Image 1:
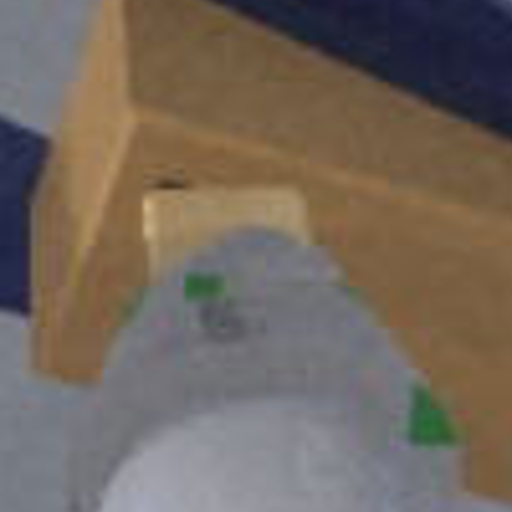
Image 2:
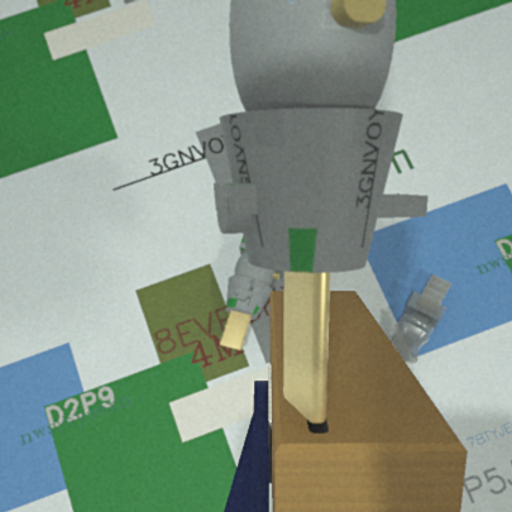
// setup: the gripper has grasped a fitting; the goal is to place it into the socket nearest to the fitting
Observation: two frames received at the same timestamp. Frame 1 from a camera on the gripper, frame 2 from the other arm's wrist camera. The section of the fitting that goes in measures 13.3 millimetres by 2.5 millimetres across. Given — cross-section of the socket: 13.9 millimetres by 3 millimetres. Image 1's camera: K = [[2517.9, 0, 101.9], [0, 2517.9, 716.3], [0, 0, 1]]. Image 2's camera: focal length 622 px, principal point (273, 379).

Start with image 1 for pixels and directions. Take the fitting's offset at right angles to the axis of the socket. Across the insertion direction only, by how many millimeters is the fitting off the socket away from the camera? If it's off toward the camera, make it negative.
-2.4 mm
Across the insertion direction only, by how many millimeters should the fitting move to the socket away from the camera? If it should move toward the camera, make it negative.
+2.4 mm
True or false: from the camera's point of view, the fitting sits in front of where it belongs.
True
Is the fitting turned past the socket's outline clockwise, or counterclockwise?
counterclockwise
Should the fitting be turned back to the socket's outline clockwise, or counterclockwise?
clockwise
